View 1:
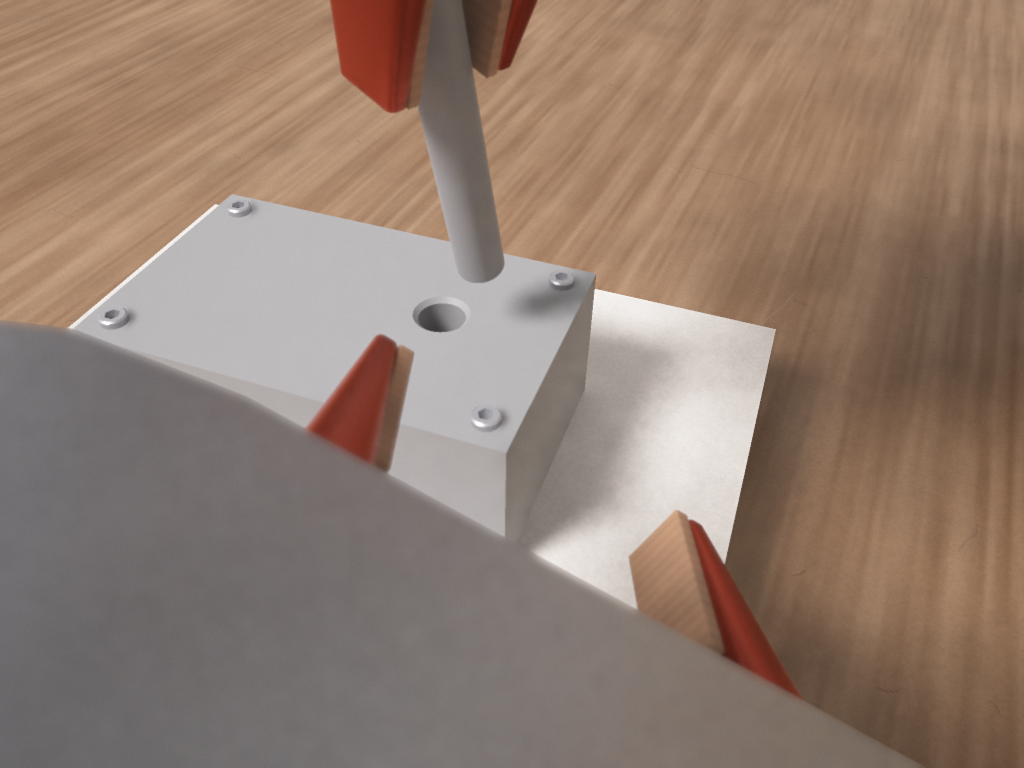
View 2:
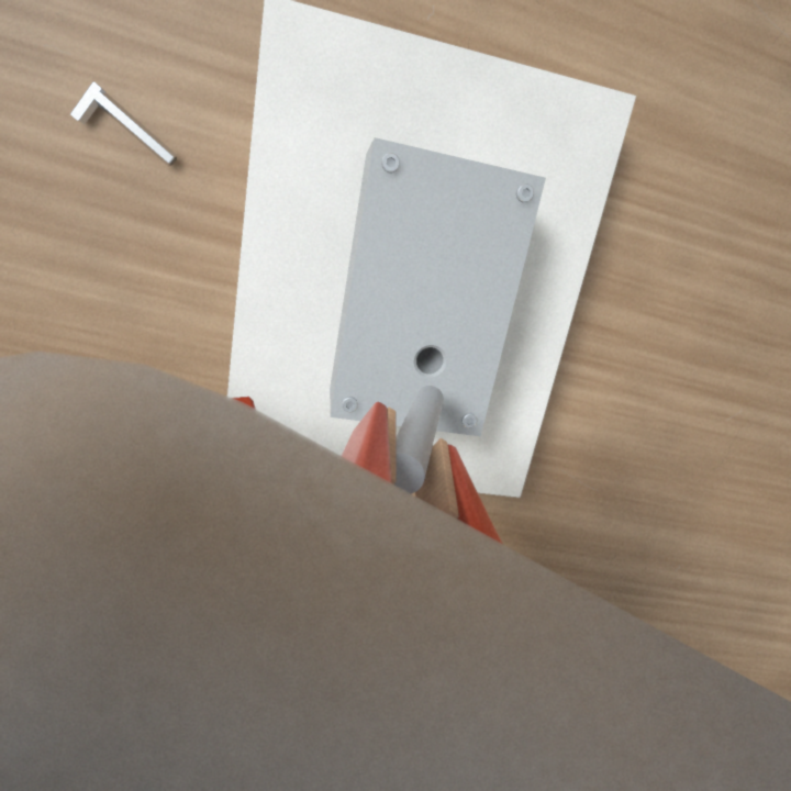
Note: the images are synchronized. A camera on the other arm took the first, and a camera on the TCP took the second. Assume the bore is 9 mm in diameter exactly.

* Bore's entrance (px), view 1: (441, 313)
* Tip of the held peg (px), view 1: (480, 264)
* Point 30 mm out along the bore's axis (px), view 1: (434, 167)
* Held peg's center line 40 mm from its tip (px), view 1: (441, 70)
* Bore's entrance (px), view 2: (430, 361)
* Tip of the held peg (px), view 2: (429, 399)
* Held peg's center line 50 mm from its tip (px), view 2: (407, 459)
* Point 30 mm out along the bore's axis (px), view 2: (452, 389)
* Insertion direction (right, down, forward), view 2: [-0.13, -0.31, 0.94]
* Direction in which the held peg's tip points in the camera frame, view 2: [0.16, -0.24, 0.96]
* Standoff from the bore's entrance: 14.1 mm
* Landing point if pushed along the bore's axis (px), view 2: (421, 385)
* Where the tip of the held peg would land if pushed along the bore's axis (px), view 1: (481, 328)
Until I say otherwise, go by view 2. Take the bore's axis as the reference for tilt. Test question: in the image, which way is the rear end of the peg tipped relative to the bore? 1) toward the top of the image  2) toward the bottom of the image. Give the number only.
1
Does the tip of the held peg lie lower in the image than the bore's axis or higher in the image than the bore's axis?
Lower
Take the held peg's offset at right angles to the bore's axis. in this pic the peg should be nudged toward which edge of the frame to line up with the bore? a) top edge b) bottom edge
a
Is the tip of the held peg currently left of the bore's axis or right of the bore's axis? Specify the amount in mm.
Left, 2.8 mm
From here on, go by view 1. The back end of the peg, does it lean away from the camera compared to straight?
No
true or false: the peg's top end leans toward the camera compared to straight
true
